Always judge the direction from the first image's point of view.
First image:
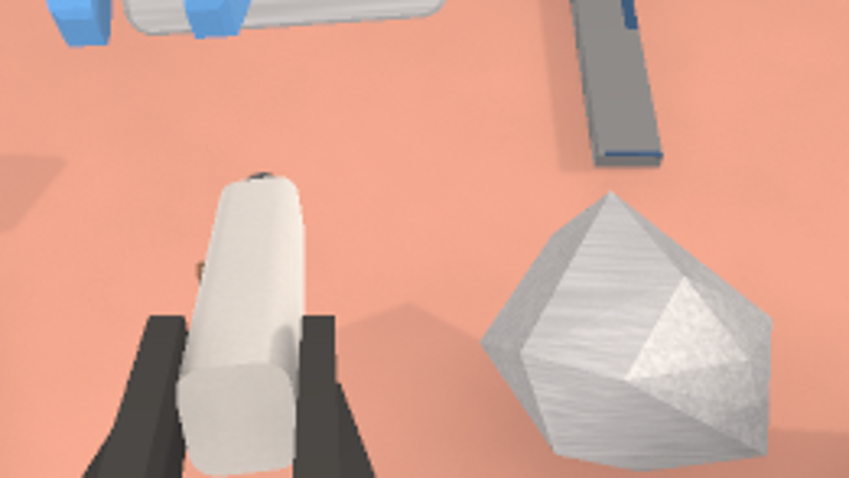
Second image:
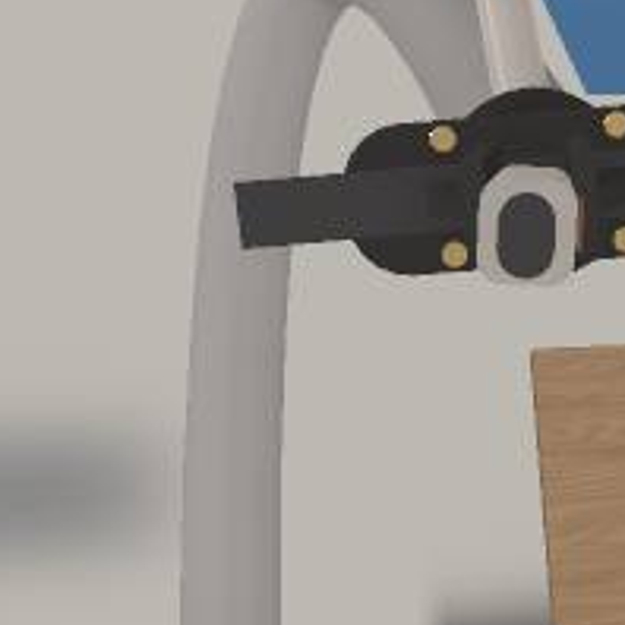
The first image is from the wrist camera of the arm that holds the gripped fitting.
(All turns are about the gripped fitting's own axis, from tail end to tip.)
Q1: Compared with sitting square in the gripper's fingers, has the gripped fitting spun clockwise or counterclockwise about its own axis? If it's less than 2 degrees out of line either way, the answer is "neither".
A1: Counterclockwise

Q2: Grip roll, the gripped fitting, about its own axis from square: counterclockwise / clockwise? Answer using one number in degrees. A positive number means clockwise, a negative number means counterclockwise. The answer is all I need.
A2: -8

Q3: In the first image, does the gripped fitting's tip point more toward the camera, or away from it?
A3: Away
